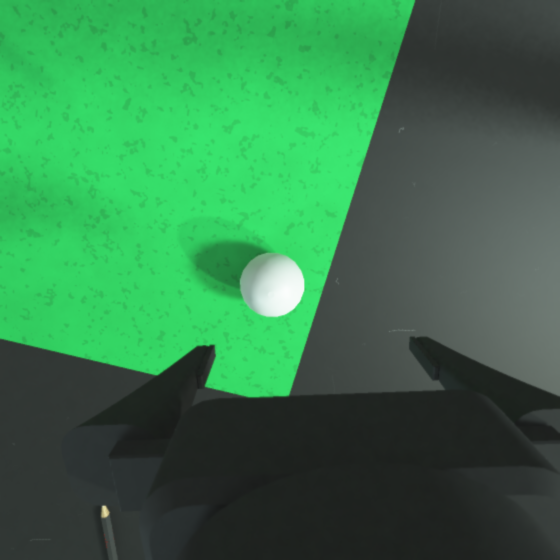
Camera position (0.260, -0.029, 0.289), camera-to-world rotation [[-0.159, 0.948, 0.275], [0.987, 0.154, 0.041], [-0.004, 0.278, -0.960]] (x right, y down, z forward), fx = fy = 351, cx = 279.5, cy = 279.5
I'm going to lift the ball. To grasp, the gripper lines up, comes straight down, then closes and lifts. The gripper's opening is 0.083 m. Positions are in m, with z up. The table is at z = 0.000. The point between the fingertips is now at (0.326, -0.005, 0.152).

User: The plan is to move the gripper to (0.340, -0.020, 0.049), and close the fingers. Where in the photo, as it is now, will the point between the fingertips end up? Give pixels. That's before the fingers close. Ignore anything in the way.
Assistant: (276, 295)

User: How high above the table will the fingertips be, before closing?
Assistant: 0.049 m

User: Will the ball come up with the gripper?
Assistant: No

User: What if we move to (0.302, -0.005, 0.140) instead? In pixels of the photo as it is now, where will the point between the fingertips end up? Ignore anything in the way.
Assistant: (319, 285)

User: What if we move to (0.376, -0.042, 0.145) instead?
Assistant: (215, 421)
